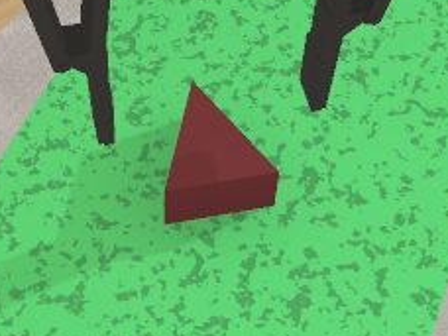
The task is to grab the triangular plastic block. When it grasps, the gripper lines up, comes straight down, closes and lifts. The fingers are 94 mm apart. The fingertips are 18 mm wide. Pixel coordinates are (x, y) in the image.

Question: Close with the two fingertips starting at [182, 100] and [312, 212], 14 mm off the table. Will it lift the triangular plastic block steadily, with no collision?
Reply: Yes
